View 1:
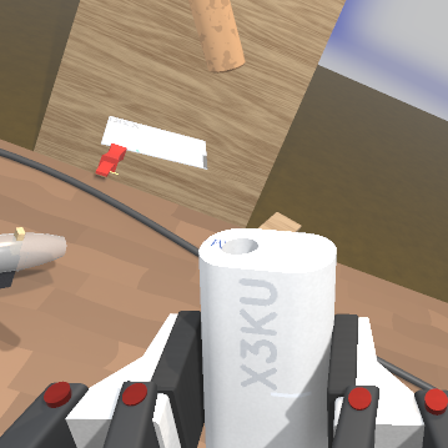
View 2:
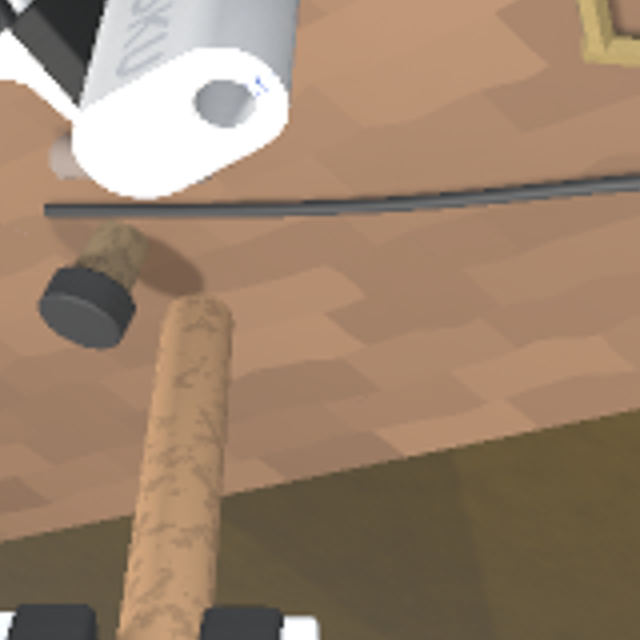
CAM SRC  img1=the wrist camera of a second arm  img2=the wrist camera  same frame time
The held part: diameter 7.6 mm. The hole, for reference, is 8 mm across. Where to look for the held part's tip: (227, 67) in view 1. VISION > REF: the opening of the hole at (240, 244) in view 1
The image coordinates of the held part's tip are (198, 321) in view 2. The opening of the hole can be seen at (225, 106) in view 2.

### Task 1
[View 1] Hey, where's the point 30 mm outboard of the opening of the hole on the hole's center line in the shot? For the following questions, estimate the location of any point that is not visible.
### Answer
(238, 115)
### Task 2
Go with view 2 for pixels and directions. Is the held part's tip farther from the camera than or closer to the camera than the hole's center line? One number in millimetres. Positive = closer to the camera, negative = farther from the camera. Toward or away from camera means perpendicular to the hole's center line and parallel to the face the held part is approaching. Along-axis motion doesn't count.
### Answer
1.9
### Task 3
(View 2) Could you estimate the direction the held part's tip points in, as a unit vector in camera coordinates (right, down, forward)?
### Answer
[-0.10, -0.33, 0.94]
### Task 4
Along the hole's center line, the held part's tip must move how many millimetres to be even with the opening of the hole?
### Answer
40.3 mm
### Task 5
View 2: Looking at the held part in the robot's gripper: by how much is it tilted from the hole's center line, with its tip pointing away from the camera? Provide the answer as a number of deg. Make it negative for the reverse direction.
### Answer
14
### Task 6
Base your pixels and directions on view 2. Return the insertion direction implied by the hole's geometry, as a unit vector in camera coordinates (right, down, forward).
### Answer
[-0.04, -0.55, 0.84]
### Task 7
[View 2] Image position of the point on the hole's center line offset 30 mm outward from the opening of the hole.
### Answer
(201, 267)
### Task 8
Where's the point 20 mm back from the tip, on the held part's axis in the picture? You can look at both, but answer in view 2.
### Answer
(187, 428)
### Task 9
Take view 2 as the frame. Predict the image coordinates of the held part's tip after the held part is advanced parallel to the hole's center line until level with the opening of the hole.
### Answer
(230, 95)
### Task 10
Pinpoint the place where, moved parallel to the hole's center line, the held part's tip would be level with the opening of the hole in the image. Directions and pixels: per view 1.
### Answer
(231, 246)
